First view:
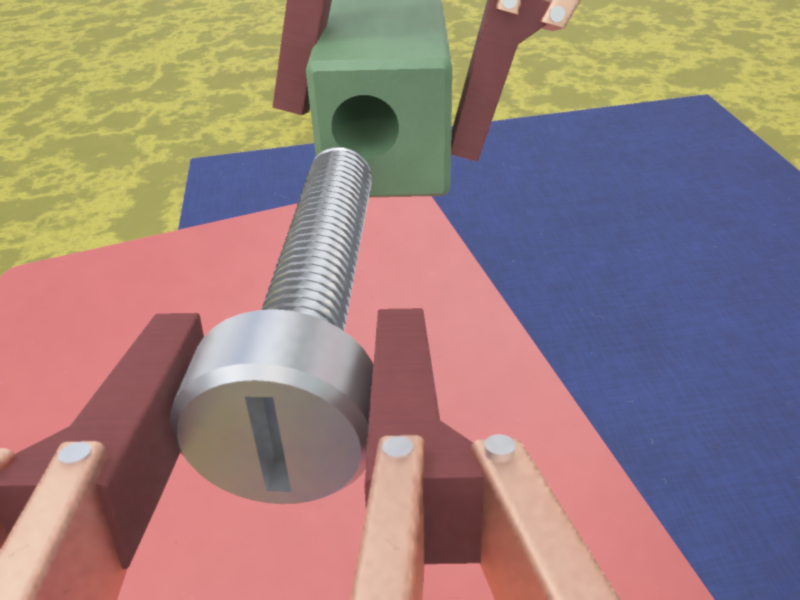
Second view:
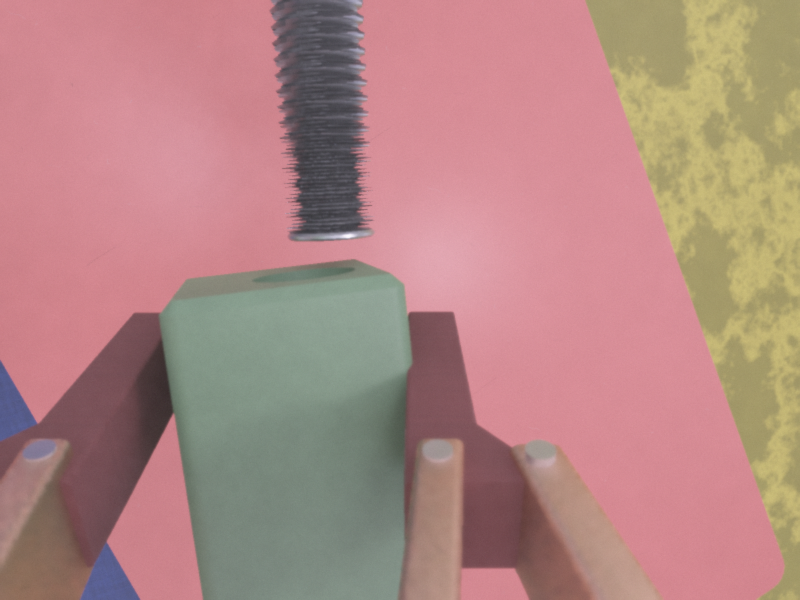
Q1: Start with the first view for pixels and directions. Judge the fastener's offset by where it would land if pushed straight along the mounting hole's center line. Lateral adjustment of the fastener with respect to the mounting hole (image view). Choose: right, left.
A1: Right
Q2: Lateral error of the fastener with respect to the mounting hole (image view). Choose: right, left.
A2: Left
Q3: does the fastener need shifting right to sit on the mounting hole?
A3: yes
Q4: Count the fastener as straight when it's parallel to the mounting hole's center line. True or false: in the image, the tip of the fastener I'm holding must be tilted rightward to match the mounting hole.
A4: False
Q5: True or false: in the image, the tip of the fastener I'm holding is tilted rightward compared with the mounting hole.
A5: True
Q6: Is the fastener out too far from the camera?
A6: Yes
